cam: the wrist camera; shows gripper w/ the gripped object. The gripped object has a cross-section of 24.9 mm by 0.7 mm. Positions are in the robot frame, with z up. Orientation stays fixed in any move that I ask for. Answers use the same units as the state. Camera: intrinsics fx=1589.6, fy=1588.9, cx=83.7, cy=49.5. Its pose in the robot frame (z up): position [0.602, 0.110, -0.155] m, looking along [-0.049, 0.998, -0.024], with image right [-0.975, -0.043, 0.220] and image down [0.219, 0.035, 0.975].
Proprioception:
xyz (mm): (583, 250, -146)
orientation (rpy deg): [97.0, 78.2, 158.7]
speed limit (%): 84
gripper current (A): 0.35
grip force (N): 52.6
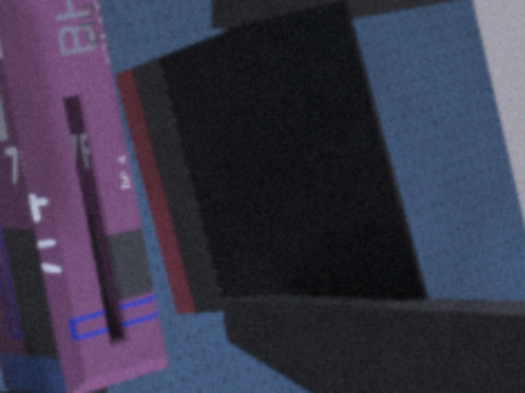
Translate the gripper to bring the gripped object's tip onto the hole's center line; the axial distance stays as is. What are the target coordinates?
(584, 249, -144)
